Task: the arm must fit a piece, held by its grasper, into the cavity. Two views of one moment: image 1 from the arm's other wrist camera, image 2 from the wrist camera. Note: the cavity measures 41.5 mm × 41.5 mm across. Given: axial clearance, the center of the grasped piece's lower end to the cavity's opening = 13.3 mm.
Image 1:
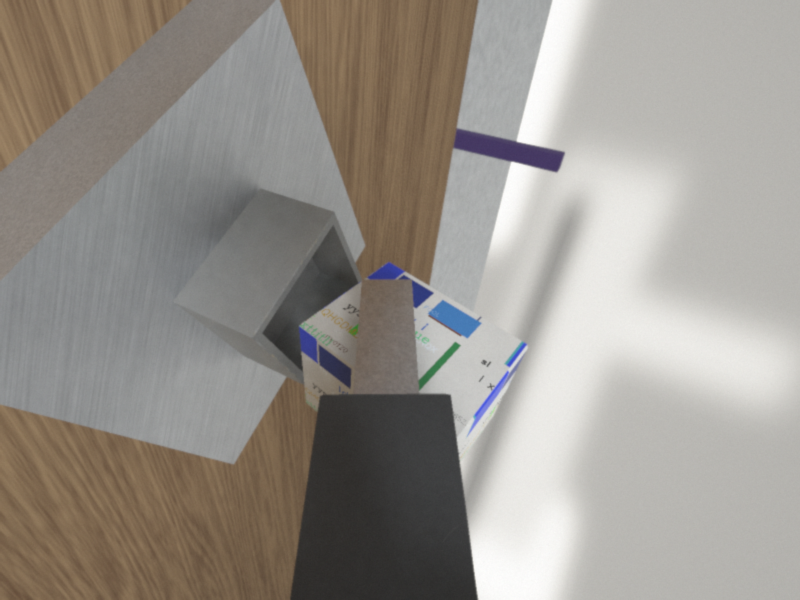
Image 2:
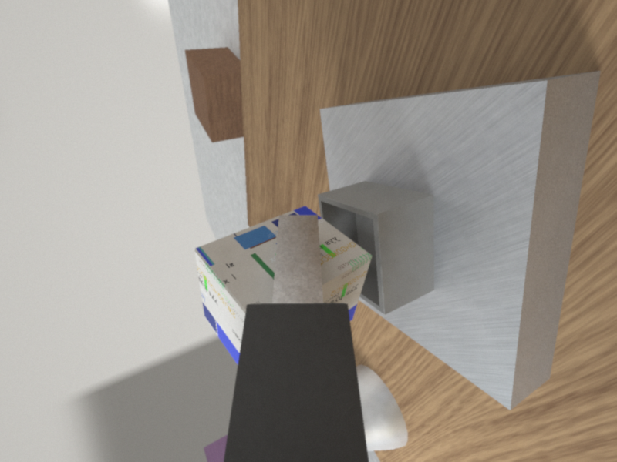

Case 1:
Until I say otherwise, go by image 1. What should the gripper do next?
Tilt the piece's tail end 11° toward the top of the picture and 4° to the far side, pivoting on its leading end. Twist it 22° counterclockwise, as seen from its tail end. Move the piece 0.0048 m toward the top of the picture and 0.0012 m to the far side. Then guide it straight in.
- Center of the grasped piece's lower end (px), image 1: (345, 332)
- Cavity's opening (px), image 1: (320, 306)
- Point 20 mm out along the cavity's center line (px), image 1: (369, 326)
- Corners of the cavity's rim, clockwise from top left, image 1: (333, 224), (360, 287), (308, 377), (261, 333)
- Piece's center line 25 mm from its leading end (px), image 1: (404, 374)
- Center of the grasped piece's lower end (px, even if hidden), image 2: (330, 262)
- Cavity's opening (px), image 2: (348, 250)
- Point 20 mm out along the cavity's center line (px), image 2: (311, 264)
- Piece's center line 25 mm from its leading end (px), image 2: (285, 287)
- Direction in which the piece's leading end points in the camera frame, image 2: [0.76, -0.34, 0.56]
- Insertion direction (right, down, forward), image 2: [0.87, -0.29, 0.39]
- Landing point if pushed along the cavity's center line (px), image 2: (354, 253)
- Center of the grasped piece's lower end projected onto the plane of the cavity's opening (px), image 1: (312, 318)

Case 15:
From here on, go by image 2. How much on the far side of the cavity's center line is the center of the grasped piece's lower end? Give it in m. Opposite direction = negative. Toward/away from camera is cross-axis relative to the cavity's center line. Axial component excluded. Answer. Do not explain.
-0.0044

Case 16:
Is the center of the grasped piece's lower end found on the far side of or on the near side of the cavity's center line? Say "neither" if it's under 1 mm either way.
Near side
